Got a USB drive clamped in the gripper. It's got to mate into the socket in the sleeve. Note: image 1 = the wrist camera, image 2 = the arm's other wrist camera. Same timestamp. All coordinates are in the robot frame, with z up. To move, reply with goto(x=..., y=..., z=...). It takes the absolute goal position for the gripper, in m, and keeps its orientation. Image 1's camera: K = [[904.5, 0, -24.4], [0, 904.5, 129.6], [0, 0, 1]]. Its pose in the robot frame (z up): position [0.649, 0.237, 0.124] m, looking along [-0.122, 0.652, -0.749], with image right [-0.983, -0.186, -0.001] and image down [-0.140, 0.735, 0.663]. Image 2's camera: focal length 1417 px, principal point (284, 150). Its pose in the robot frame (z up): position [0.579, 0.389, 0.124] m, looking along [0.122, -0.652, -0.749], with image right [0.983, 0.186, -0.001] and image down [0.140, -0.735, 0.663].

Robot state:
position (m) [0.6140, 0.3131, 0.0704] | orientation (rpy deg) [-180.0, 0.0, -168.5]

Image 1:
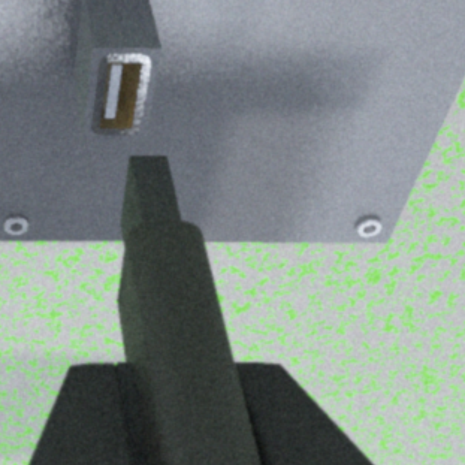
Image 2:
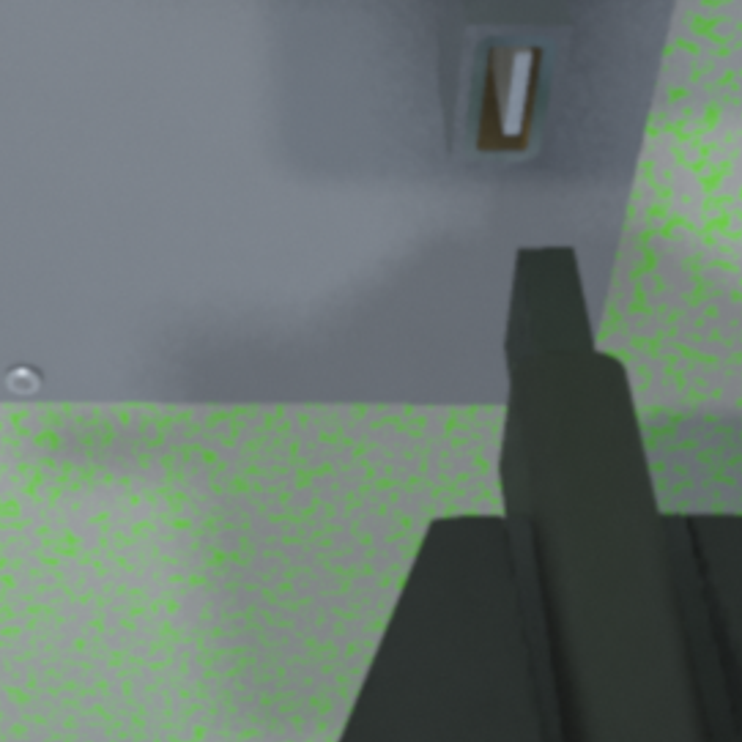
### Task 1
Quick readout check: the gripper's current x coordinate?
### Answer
0.6140
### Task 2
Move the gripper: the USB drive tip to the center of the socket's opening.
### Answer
goto(x=0.6133, y=0.3159, z=0.0489)
